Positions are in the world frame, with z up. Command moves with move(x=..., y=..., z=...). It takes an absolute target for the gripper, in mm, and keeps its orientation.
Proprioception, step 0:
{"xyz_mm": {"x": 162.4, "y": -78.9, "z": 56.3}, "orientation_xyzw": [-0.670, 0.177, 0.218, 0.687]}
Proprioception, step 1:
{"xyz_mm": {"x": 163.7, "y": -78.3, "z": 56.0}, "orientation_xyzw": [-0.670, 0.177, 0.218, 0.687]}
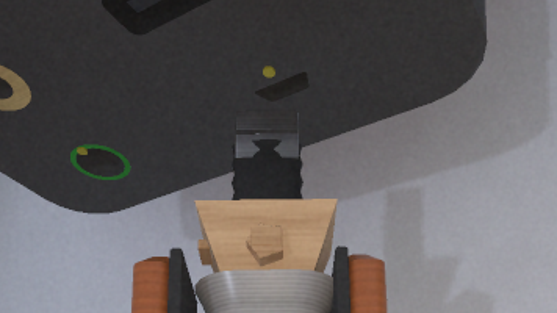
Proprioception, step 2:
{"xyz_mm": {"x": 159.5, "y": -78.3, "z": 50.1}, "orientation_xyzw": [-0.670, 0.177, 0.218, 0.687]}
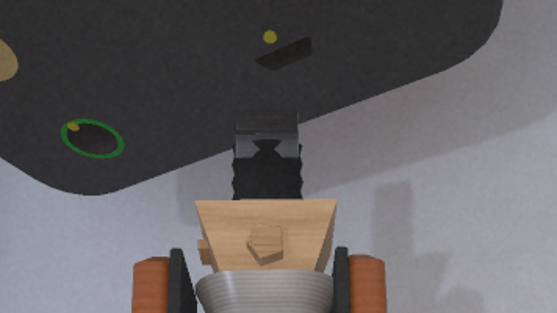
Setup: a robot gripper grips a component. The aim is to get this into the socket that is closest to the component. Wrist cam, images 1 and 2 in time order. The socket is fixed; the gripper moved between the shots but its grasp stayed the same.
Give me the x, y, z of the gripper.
{"x": 159.5, "y": -78.3, "z": 50.1}
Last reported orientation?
[-0.670, 0.177, 0.218, 0.687]
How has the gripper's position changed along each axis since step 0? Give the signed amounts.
{"x": -2.9, "y": 0.6, "z": -6.2}
